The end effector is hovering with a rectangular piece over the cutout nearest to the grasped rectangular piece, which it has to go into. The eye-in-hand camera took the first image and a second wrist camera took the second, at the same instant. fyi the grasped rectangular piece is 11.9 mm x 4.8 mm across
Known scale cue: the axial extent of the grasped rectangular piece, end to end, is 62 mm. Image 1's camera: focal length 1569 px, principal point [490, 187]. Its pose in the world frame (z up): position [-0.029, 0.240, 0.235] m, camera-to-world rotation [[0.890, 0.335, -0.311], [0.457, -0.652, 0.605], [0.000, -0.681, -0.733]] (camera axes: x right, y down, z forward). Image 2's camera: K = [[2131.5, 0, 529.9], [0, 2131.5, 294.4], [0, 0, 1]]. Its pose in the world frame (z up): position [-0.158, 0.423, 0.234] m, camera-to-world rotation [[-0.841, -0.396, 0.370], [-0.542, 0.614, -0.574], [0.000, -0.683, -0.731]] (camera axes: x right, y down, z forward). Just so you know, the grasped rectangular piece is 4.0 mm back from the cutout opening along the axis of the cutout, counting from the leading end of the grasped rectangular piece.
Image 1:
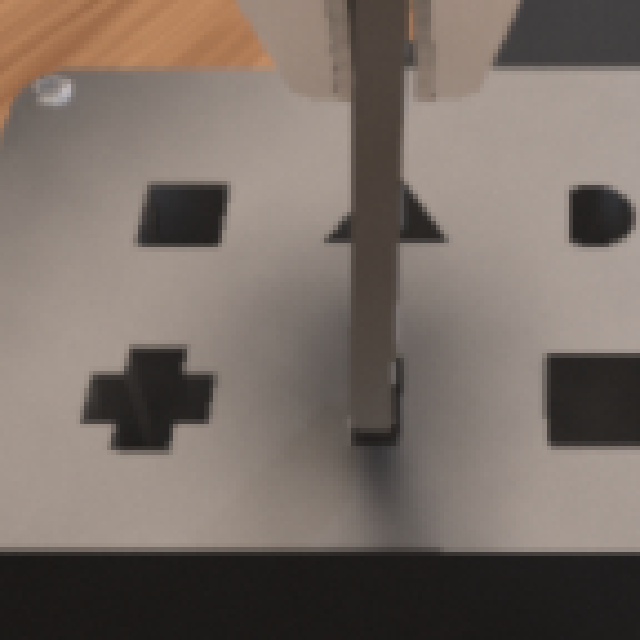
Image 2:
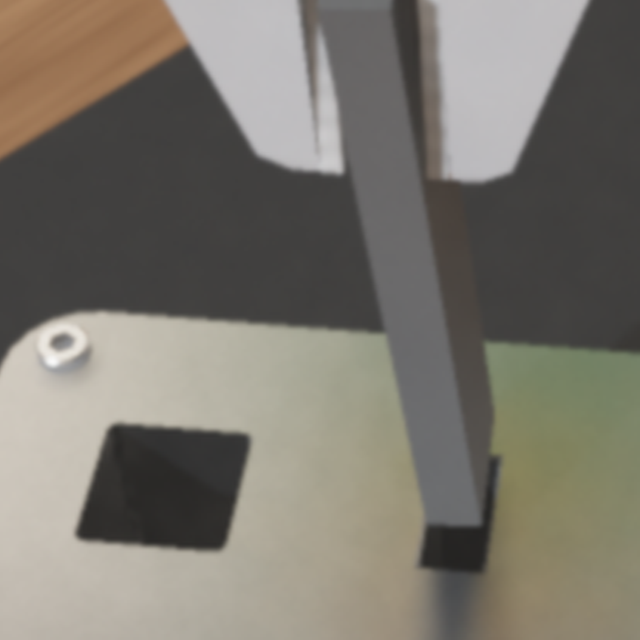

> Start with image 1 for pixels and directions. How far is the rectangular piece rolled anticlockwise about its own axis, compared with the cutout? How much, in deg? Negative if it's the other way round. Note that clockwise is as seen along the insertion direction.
0

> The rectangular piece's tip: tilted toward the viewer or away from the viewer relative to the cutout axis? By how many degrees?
5° toward

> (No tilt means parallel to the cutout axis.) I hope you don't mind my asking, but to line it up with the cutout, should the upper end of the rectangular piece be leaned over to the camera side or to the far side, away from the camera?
Camera side

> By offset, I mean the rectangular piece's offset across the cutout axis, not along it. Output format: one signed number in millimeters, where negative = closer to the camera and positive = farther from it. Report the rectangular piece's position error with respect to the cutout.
-1.6

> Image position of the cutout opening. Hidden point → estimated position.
[376, 398]

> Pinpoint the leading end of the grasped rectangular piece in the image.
[373, 389]

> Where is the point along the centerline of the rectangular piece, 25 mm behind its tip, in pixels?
[377, 233]

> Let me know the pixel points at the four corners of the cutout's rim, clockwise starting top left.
[355, 355], [402, 355], [398, 444], [348, 443]

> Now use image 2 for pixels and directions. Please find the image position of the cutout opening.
[459, 510]

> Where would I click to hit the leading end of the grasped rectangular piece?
[461, 467]

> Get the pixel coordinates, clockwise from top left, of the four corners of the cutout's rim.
[437, 451], [499, 457], [483, 571], [417, 565]

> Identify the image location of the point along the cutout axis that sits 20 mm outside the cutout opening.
[453, 362]

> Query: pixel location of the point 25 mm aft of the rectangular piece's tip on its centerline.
[429, 294]

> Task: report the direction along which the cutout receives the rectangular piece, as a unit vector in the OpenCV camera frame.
[0.00, 0.68, 0.73]

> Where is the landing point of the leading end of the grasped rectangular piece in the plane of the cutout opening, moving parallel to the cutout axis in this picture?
[462, 495]

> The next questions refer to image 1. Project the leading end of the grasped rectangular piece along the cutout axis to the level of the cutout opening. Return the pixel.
[375, 409]

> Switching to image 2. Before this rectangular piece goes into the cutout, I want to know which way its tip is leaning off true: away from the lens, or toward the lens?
Away from the lens
